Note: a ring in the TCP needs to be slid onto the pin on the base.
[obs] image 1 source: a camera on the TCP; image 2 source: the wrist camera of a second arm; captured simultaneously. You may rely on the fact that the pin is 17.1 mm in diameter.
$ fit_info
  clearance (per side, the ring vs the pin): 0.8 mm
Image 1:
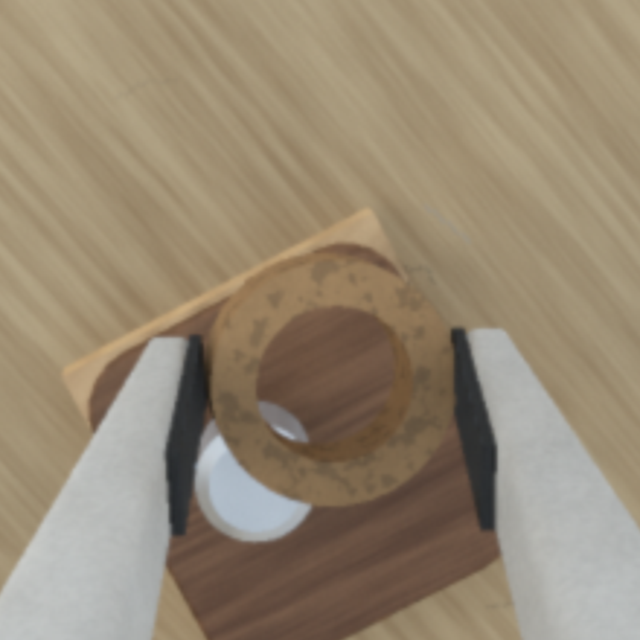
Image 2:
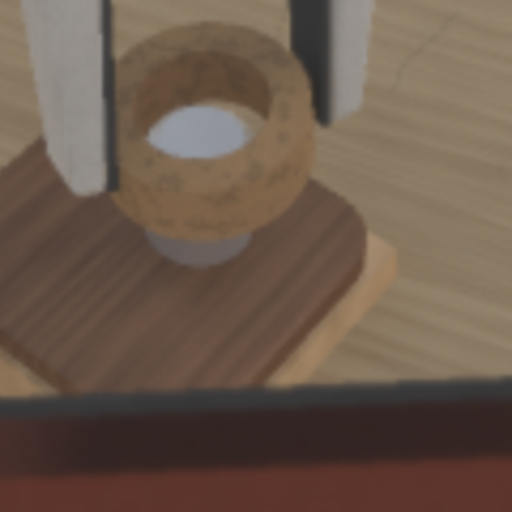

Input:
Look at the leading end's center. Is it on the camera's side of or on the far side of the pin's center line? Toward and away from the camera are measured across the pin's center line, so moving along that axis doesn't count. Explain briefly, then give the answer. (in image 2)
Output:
Image 2: leading end at (208, 153), pin at (201, 138)
Image 1: leading end at (320, 369), pin at (255, 486)
Let g be the gap along the axis, d the offset away from image 2's camera, and s the offset to the right in image 2
s ≈ 1.1 mm
In image 2 it looks -2.0 mm out along the axis: 0.68 g + 0.73 d = -2.0
In image 1 it looks -14.1 mm out along the axis: 0.25 g + 0.87 d - 0.43 s = -14.1
Solving: g = 20.1 mm, d = -21.4 mm
=> Camera's side
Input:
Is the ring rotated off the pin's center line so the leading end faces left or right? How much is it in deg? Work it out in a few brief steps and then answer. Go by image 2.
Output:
Leading end at (208, 153)
10 mm back along its center line: (202, 103)
If it were straight, that would be at (210, 100)
The difference has a component of 7.8 px left
At about 7.42 px/mm, that's 7.8 / 7.42 = 1.1 mm
Its tail end leans asin(1.1 / 10) = 6° that way, so its leading end points right
=> Right, 6 degrees
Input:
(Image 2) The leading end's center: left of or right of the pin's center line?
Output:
Right
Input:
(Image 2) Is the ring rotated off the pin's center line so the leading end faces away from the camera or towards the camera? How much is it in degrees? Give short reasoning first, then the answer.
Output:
If it were straight, the ring would be seen about 43° from end-on
It's seen about 41° from end-on
Its tail end leans 43 - 41 = 2° towards the camera, so its leading end points away from the camera
=> Away, 2 degrees
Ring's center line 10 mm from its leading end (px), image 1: (335, 384)
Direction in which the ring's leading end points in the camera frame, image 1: [-0.10, -0.12, 0.99]
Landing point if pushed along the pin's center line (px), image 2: (205, 253)
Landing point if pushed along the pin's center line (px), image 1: (312, 345)
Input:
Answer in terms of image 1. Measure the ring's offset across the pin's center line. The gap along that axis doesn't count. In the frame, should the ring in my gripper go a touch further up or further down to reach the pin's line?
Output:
down
